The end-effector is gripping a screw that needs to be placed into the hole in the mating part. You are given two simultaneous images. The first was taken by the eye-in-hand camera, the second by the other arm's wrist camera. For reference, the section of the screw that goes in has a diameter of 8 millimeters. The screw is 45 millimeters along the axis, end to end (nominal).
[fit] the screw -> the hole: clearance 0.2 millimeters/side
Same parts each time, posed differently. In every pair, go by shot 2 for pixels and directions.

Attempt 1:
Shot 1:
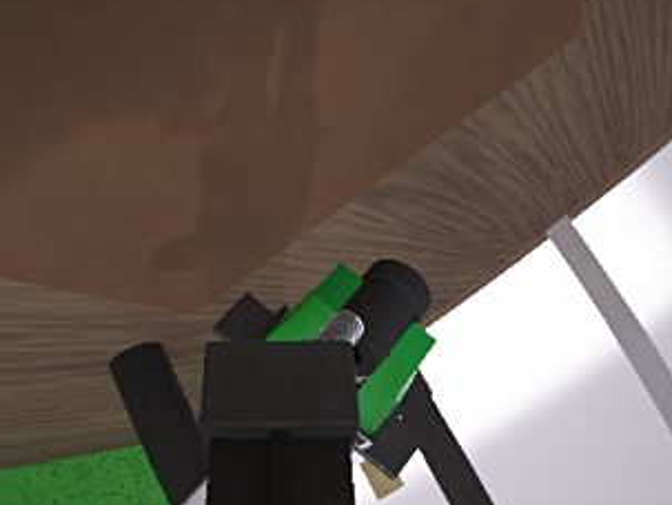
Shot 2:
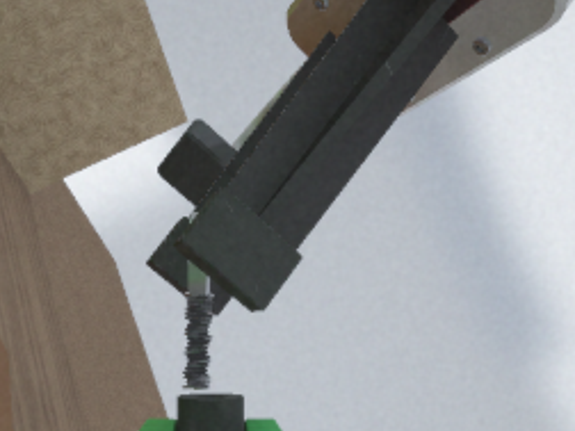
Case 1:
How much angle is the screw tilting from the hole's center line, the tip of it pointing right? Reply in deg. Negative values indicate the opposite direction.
-2
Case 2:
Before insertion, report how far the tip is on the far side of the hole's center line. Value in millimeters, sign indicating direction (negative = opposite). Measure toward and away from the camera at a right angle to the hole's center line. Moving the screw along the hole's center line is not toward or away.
12
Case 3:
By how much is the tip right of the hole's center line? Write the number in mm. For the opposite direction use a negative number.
-4

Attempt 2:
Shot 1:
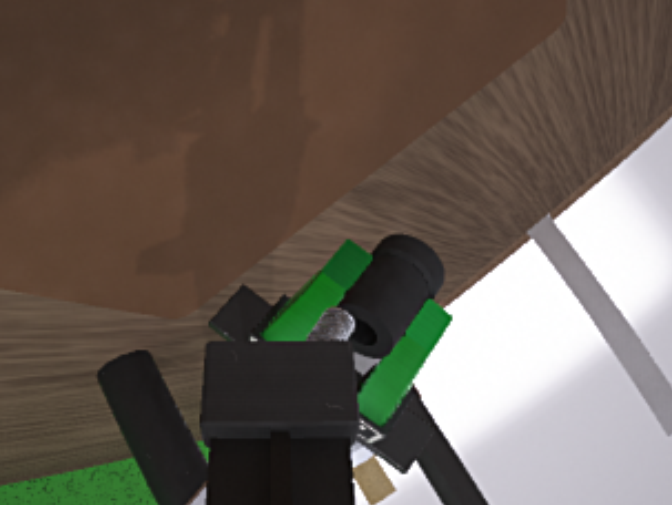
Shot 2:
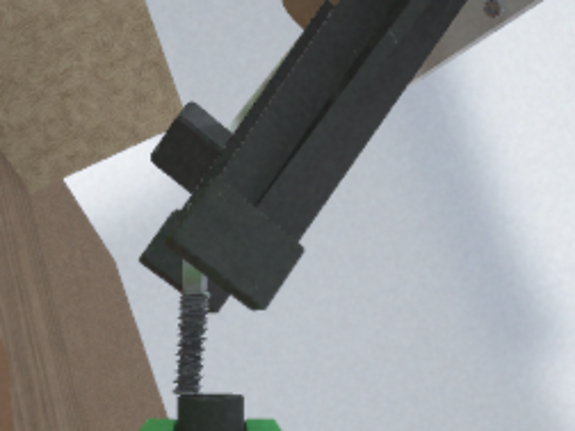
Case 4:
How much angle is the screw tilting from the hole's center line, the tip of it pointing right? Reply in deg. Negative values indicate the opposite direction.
-4
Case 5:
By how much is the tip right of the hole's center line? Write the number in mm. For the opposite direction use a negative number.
-6

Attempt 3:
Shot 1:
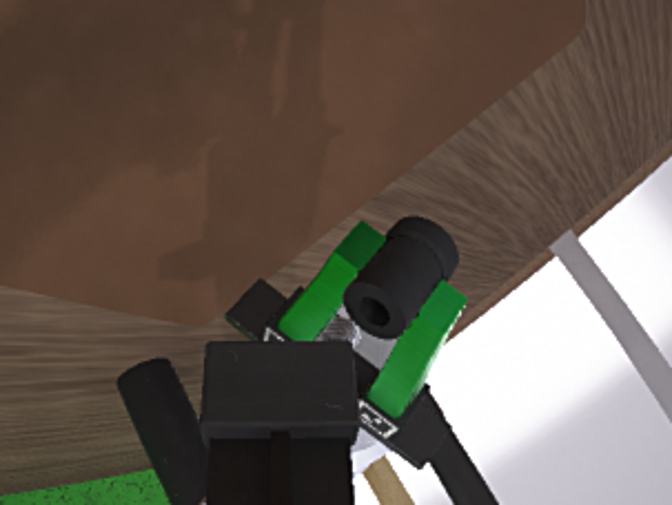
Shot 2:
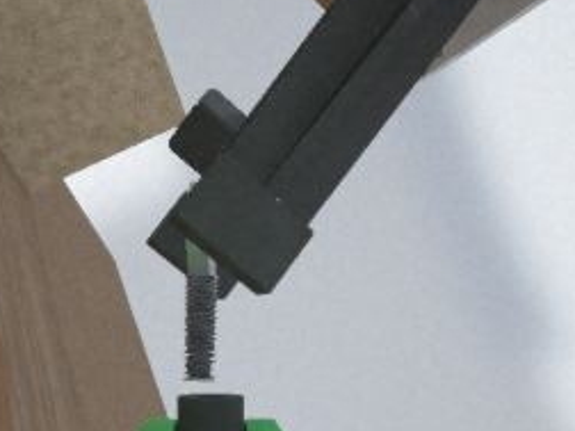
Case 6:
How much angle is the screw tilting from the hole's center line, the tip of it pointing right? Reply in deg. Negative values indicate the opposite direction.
-2
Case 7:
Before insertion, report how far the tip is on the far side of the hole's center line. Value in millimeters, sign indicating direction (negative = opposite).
-6
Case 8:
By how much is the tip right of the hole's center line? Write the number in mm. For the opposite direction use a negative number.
-3

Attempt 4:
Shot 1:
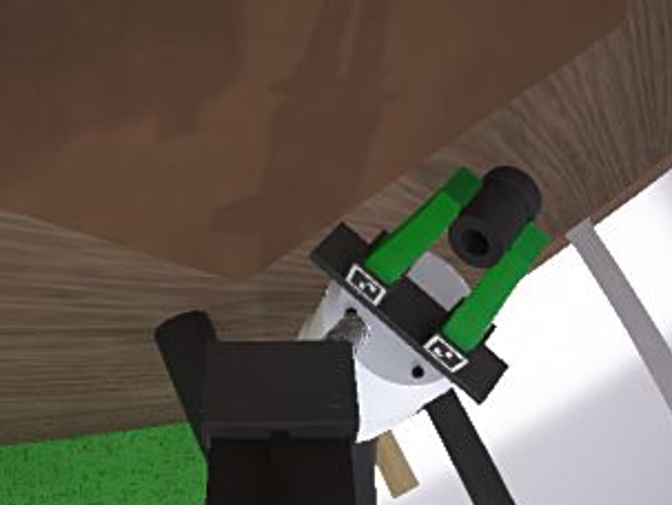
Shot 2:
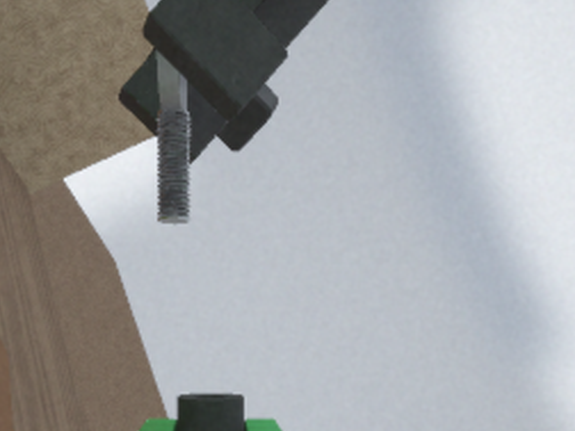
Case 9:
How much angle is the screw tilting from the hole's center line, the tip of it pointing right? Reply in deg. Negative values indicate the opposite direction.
0
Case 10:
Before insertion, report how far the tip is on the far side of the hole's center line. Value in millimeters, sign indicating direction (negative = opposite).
-2
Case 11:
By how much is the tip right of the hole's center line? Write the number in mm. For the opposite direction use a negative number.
-9

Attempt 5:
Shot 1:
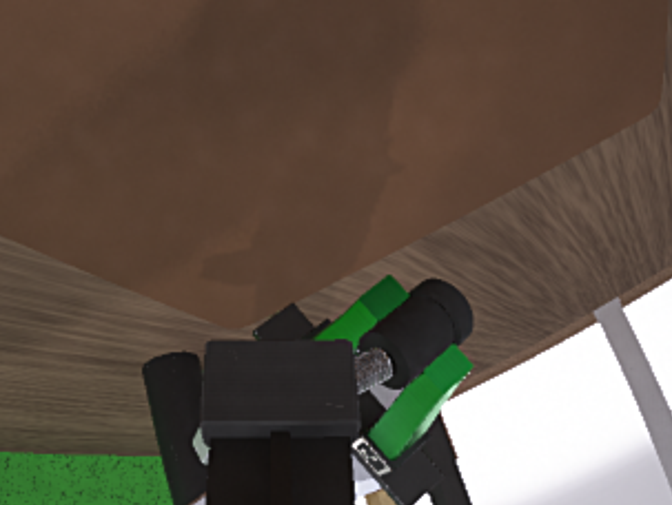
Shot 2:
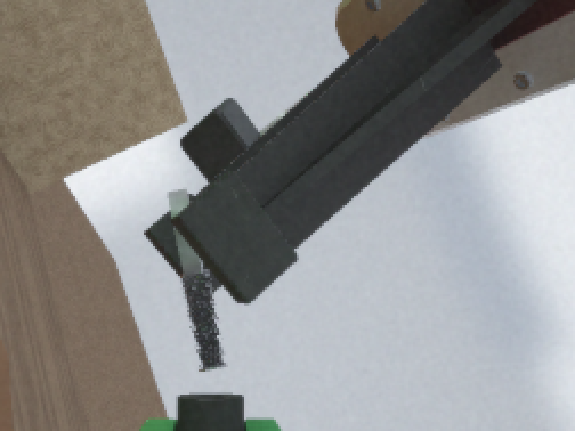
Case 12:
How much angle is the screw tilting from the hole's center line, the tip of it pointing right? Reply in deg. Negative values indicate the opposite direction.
11
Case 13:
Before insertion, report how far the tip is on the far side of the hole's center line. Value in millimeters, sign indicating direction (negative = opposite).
8
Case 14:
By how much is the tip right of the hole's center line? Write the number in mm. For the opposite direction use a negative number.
1
